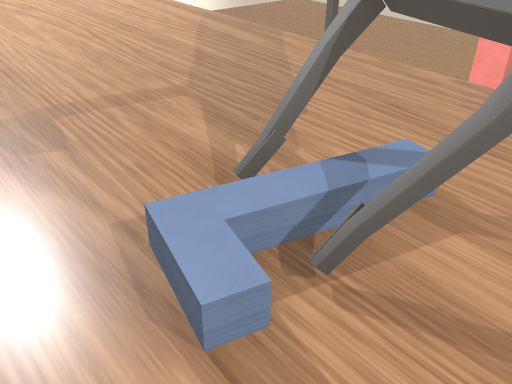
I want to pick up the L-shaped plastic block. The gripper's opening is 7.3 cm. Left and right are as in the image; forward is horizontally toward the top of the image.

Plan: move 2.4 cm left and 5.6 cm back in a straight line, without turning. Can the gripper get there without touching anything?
No
